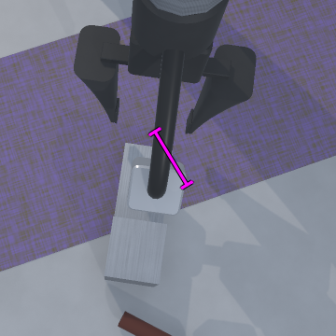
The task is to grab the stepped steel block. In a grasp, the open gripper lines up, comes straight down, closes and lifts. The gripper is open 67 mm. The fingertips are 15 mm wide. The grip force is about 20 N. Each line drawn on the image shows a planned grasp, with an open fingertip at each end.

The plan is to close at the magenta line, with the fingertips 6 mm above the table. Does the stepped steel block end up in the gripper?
No
